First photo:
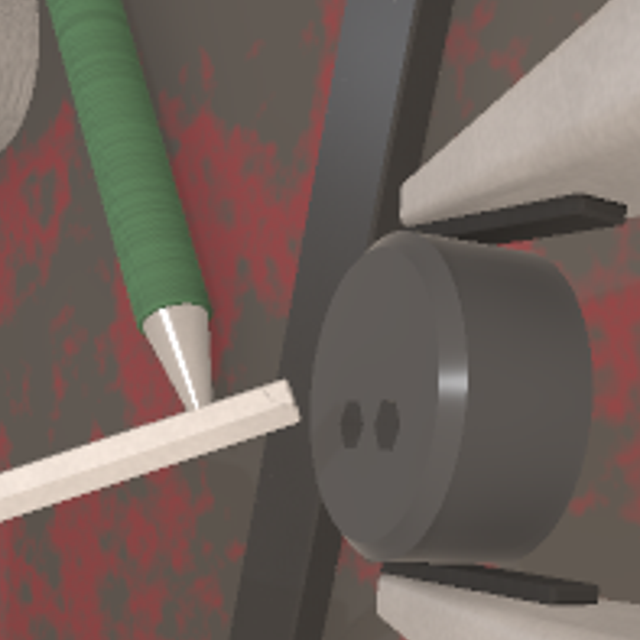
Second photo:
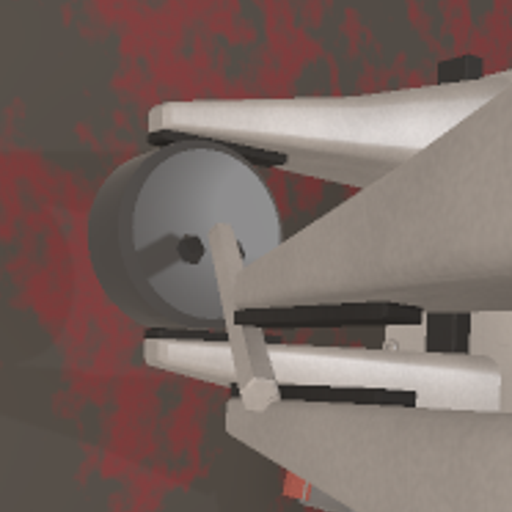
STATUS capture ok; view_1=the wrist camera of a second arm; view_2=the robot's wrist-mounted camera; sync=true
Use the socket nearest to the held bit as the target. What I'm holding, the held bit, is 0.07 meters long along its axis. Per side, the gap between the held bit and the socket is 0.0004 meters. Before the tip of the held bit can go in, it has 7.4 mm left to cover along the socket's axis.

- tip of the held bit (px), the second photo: [221, 235]
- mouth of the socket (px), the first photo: [351, 424]
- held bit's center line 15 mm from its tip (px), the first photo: [149, 447]

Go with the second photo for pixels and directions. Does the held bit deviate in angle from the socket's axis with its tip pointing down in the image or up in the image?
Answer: up

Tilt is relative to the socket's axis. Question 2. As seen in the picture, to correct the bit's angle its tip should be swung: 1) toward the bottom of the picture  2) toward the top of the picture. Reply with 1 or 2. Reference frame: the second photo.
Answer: 1
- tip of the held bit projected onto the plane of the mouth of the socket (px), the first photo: [361, 405]
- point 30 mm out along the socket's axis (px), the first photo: [55, 400]

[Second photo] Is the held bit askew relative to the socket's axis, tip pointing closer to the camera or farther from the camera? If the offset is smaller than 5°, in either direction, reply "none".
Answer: farther

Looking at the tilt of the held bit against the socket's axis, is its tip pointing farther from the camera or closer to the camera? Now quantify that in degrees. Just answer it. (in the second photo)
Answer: 28.7° farther
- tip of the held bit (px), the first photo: [294, 399]

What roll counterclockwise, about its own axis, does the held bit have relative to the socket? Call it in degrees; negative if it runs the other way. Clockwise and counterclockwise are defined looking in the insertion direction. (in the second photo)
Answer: -2.6

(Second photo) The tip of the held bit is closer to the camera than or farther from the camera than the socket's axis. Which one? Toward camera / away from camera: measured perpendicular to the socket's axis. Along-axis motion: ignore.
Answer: farther

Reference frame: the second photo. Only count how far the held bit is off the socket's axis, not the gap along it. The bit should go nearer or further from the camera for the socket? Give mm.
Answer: Nearer, 2.5 mm.
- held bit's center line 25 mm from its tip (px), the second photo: [232, 279]
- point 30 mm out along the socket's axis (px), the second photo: [279, 233]
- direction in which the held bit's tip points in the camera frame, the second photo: [-0.13, -0.48, 0.87]
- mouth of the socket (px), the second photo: [191, 249]

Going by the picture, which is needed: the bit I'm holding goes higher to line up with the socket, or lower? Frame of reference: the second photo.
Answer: lower

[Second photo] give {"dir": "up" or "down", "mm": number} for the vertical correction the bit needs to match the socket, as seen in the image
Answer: {"dir": "down", "mm": 1.4}
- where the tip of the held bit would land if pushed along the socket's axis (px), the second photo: [201, 239]

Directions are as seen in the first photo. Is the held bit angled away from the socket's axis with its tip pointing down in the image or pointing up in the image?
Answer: up

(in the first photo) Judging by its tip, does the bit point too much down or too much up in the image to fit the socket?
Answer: up
